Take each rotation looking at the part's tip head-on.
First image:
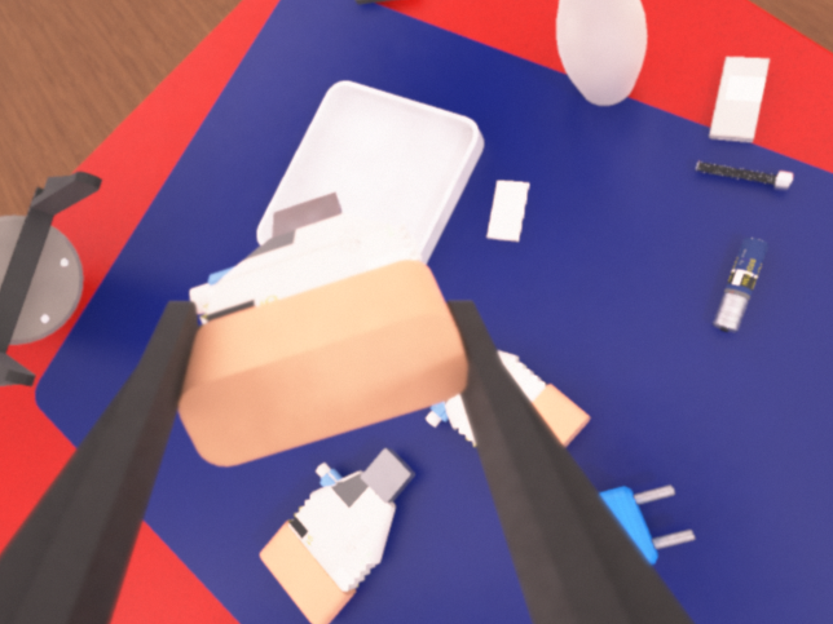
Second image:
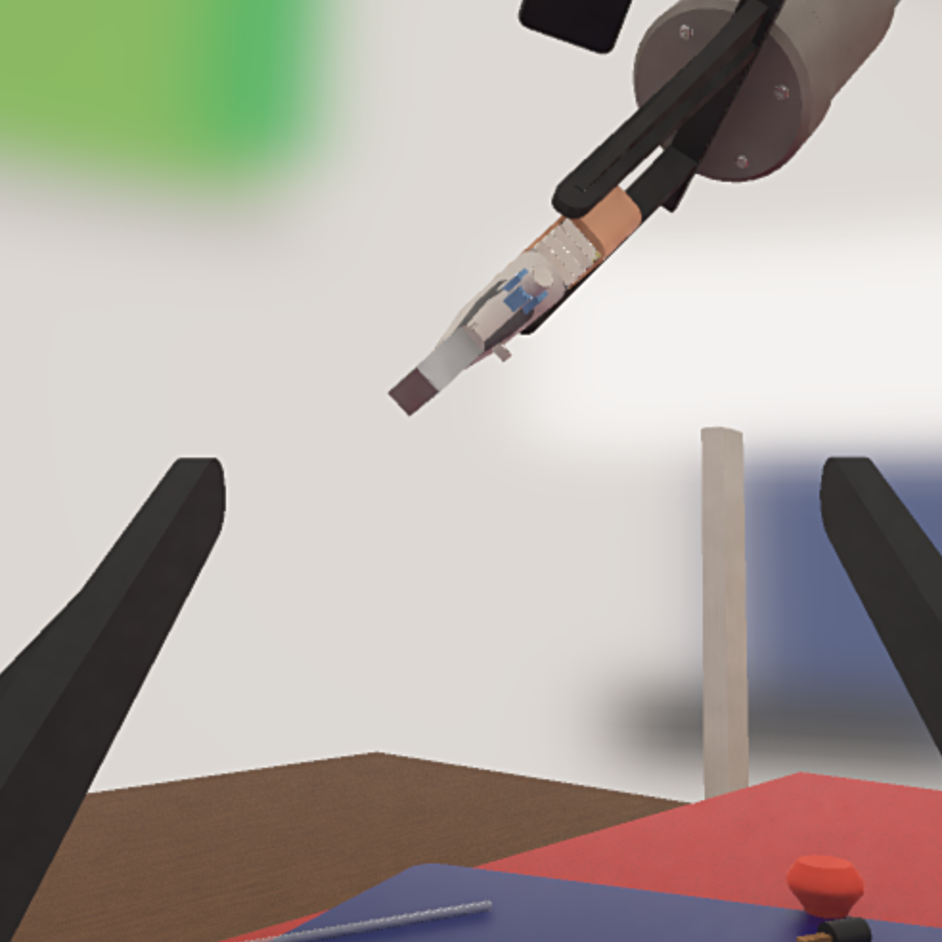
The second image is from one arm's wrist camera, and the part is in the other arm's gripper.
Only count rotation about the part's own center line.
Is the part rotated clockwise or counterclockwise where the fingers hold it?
clockwise
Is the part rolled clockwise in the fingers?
yes
